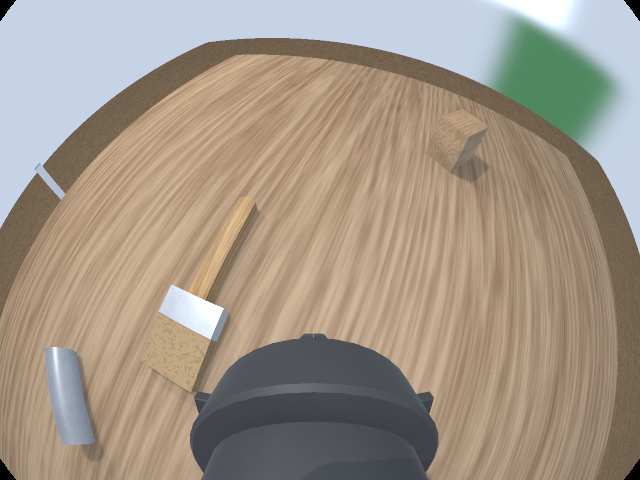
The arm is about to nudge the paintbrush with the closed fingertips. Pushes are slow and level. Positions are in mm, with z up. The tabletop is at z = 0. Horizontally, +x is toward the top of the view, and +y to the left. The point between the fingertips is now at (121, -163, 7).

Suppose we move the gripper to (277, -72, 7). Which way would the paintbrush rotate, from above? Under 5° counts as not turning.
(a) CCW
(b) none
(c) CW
a
